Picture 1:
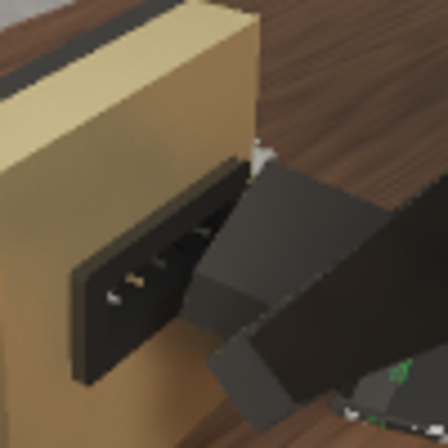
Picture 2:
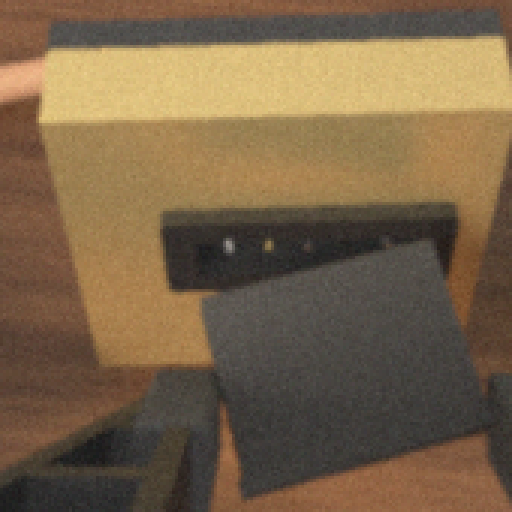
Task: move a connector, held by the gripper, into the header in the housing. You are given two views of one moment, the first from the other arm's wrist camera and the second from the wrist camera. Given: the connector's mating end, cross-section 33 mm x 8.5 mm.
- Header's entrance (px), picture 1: (172, 268)
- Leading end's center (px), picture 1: (224, 233)
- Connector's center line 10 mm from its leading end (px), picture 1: (287, 261)
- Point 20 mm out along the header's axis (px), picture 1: (287, 311)
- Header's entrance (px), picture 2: (308, 256)
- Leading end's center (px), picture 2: (314, 275)
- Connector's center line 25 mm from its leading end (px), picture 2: (367, 454)
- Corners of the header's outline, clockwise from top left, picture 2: (195, 243), (422, 236), (417, 268), (199, 275)
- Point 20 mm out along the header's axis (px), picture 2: (316, 379)
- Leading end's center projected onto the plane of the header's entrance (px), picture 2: (310, 223)
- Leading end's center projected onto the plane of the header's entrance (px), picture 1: (174, 215)
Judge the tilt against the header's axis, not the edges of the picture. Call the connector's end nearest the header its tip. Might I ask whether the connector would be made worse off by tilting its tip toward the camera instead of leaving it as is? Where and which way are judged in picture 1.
Yes
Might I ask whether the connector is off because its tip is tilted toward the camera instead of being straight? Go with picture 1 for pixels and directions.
Yes
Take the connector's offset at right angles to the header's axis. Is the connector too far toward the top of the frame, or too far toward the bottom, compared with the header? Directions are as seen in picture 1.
Too far toward the top
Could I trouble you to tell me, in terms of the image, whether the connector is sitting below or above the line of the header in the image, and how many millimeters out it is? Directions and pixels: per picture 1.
Above, 7.5 mm
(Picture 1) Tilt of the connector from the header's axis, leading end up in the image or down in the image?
Up
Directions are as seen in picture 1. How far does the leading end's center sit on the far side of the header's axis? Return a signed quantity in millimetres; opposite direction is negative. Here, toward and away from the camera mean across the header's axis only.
-5.3
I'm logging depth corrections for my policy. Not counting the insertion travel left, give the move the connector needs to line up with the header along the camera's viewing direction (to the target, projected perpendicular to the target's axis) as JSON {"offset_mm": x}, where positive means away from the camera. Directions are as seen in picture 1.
{"offset_mm": 5.3}
